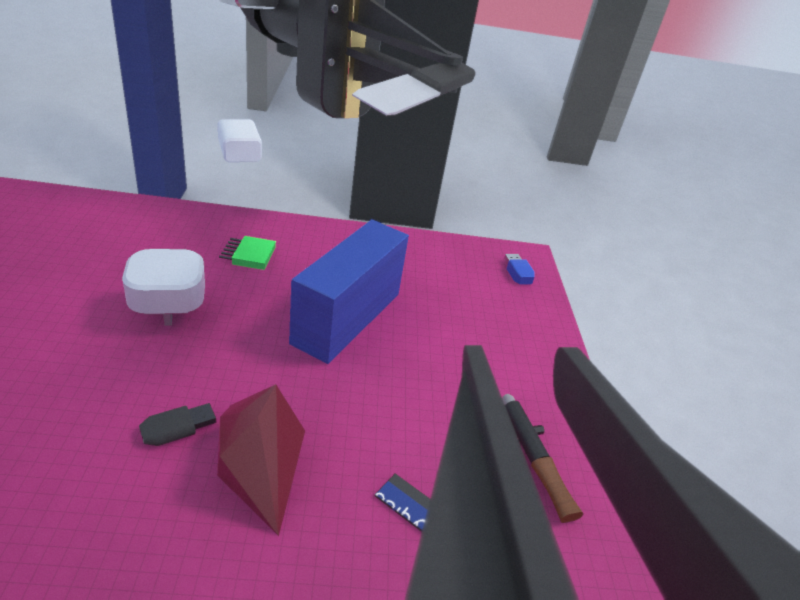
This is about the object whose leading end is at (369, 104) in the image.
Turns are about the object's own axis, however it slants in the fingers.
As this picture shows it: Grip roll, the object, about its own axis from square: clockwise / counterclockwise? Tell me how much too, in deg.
Clockwise, 15°
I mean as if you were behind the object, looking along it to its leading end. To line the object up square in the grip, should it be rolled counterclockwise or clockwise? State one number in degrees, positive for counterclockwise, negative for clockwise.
-15
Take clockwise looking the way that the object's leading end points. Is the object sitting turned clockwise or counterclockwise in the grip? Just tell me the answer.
Counterclockwise
